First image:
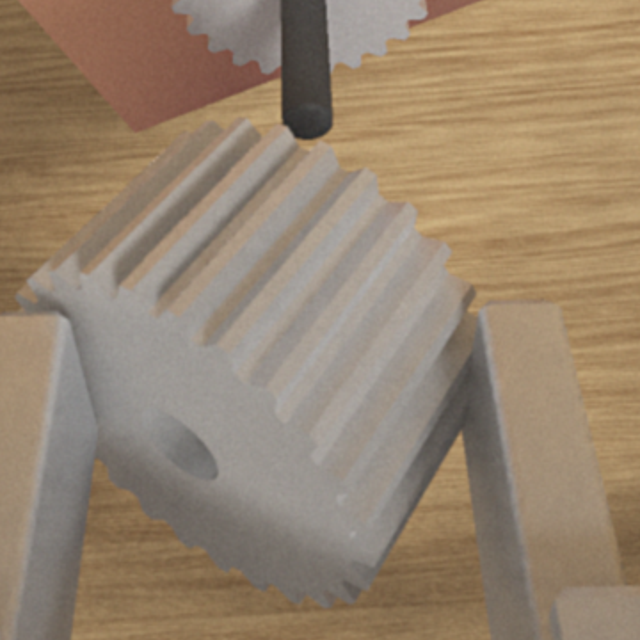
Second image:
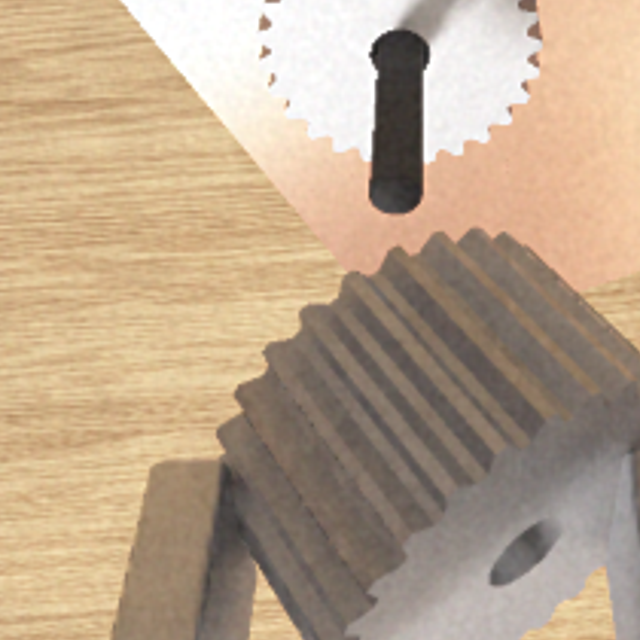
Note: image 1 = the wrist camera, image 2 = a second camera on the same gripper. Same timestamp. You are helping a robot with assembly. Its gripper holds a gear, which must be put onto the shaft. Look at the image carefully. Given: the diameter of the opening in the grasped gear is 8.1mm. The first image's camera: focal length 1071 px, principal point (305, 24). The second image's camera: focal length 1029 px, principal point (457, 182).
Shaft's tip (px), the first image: (307, 125)
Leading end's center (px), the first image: (313, 277)
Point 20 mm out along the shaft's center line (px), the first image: (312, 268)
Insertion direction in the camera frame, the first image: [-0.02, -0.65, 0.76]
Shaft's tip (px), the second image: (395, 197)
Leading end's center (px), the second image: (392, 386)
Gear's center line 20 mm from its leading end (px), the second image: (522, 546)
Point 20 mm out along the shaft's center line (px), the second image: (391, 336)
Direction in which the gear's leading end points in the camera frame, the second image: [-0.59, -0.55, 0.59]
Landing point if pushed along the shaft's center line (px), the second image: (396, 219)
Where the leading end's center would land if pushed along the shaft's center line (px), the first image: (307, 104)
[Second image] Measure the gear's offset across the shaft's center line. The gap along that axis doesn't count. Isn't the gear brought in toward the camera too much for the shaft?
No
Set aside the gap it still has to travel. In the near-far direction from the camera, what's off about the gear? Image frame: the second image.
It's too far from the camera.
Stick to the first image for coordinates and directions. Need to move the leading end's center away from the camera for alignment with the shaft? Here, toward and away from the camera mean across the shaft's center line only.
Yes
